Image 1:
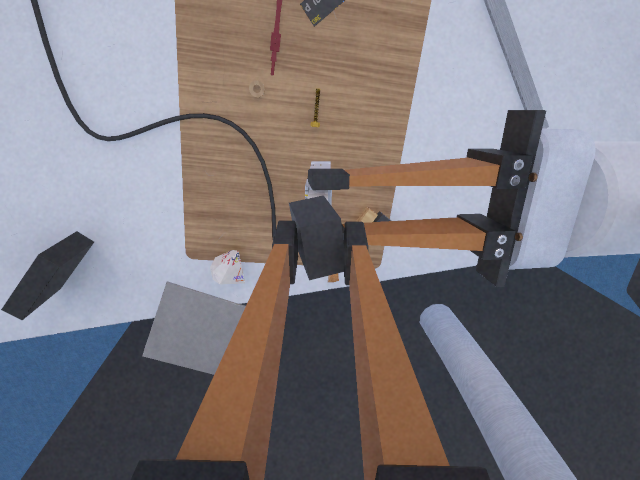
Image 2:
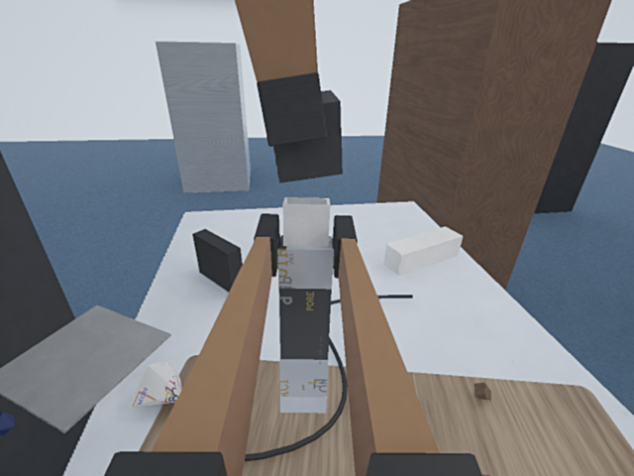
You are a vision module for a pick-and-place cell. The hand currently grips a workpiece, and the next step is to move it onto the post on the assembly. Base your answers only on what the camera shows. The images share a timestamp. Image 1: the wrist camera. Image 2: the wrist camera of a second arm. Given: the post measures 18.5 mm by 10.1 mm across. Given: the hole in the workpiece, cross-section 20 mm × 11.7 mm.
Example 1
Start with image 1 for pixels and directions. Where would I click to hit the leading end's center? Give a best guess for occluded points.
[310, 223]
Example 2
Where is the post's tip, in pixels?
[317, 216]
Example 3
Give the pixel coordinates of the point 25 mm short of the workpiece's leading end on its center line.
[323, 248]
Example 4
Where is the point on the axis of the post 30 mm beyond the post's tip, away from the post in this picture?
[315, 237]
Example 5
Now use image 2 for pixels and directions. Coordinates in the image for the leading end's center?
[308, 170]
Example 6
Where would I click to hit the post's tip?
[306, 201]
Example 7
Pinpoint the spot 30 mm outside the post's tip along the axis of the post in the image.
[308, 122]
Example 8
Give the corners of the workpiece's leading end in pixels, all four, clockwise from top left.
[276, 165], [333, 157], [342, 174], [279, 183]
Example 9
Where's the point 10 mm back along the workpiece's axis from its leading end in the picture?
[305, 146]
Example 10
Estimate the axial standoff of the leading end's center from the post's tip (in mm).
11.9 mm
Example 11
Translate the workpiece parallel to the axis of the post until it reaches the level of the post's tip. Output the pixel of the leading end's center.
[307, 199]
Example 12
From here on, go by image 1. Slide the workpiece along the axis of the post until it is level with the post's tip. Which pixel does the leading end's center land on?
[311, 215]
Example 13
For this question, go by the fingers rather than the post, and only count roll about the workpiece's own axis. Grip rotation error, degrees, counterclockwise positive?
+8°
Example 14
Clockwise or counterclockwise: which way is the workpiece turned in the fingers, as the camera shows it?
counterclockwise
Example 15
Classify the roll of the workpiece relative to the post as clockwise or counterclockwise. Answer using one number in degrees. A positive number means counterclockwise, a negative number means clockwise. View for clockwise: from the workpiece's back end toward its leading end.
9
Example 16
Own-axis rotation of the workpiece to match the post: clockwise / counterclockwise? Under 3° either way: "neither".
Clockwise
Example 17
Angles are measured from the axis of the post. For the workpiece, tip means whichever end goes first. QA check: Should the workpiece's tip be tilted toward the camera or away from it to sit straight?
The tip should be tilted 4° away from the camera.
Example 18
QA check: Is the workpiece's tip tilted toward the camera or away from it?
The tip is tilted 4° toward the camera.
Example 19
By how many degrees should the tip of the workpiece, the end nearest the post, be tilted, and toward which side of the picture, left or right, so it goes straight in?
15° to the right
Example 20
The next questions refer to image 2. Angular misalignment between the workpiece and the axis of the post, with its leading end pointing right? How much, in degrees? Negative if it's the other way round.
6
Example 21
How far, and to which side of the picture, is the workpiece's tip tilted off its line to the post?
6° to the right
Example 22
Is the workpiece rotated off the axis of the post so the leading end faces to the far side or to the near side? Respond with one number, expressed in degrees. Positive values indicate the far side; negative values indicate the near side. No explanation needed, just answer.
15
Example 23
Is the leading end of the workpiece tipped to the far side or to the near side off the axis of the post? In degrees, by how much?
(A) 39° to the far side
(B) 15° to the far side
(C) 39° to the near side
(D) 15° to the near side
B
